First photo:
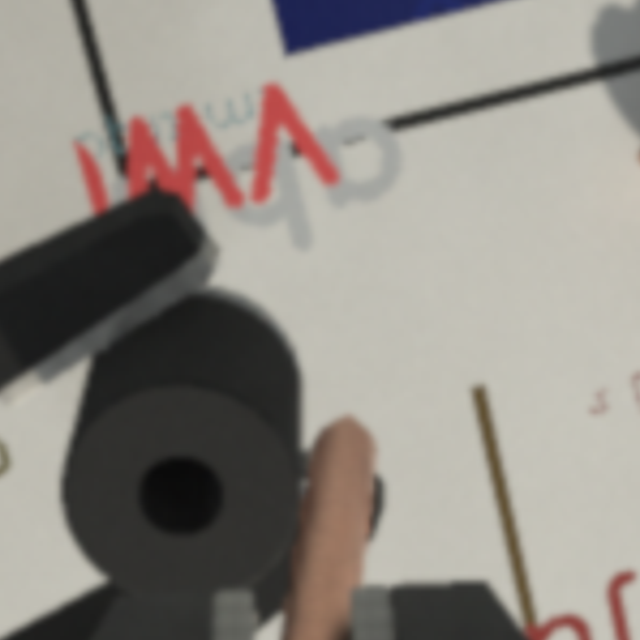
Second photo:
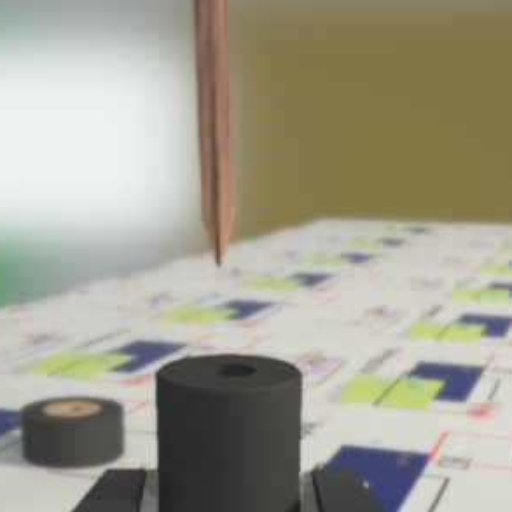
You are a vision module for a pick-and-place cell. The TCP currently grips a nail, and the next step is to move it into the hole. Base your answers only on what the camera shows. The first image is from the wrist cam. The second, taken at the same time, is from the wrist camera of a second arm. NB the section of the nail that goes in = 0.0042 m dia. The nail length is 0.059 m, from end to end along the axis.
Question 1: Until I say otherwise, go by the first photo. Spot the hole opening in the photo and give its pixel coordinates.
(180, 496)

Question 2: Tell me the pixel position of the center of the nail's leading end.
(349, 417)

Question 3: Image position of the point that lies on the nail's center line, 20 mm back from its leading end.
(333, 529)

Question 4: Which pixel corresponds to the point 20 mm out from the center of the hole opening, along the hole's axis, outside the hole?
(166, 606)

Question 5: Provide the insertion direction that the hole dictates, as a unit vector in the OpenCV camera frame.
[0.04, -0.42, 0.91]

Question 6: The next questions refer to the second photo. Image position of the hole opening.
(228, 370)

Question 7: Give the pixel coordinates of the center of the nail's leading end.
(219, 266)

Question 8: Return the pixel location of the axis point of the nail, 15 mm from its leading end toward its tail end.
(215, 145)

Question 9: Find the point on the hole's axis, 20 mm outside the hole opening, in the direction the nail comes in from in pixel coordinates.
(228, 196)

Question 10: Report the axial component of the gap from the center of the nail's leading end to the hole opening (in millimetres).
10

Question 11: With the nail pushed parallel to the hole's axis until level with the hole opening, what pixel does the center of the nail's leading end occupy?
(219, 341)

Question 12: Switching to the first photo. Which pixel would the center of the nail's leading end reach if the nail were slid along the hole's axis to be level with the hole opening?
(347, 371)

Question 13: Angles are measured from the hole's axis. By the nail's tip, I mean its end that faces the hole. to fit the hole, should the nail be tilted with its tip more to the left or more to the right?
left

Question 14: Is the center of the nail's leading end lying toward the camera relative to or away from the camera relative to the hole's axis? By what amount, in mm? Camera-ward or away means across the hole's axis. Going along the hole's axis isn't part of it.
10 mm toward

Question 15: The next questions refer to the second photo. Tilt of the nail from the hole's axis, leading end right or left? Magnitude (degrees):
2° right
